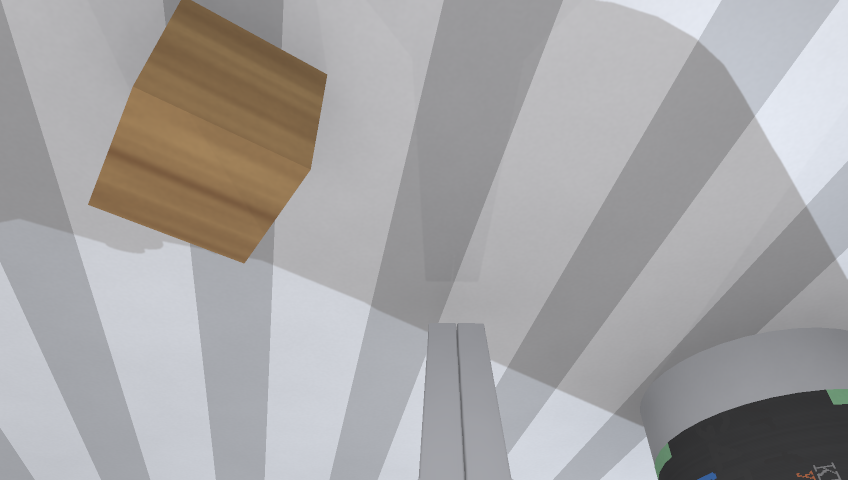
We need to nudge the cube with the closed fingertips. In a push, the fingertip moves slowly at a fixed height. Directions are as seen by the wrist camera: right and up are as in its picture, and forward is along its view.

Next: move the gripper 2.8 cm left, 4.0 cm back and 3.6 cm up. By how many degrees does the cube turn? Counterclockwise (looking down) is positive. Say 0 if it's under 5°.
33

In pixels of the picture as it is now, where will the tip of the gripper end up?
[251, 123]

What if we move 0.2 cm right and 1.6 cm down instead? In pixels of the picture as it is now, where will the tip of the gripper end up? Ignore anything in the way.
[464, 431]

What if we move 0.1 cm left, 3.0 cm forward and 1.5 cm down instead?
[444, 388]

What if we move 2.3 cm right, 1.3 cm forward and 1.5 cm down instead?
[558, 407]
